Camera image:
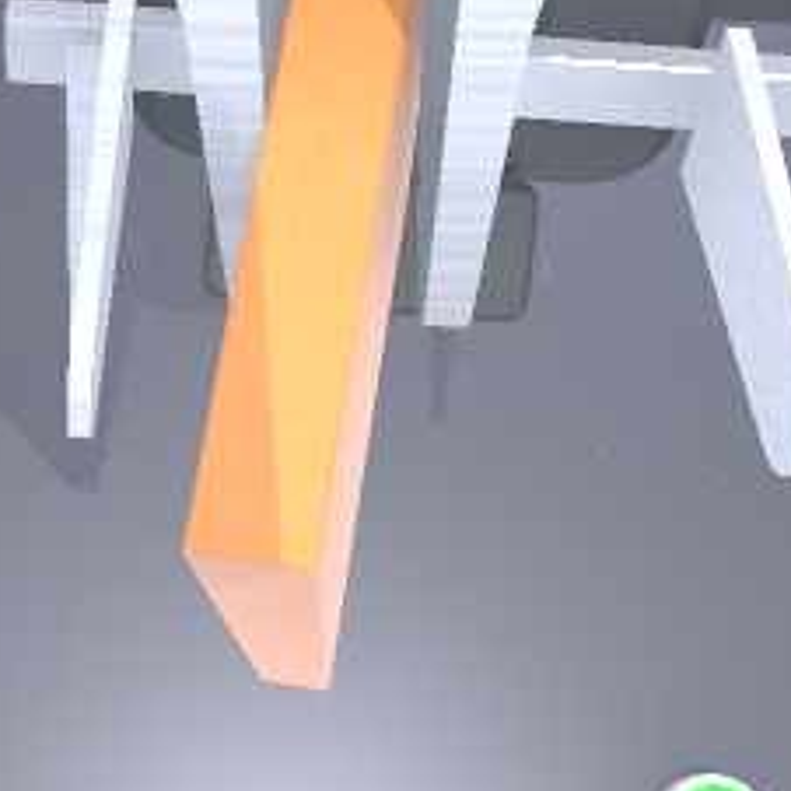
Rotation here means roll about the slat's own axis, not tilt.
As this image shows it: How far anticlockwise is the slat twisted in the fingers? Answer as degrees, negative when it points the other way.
-7.9
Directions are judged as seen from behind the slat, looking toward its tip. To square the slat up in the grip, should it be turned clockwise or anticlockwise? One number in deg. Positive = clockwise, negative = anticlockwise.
-7.9
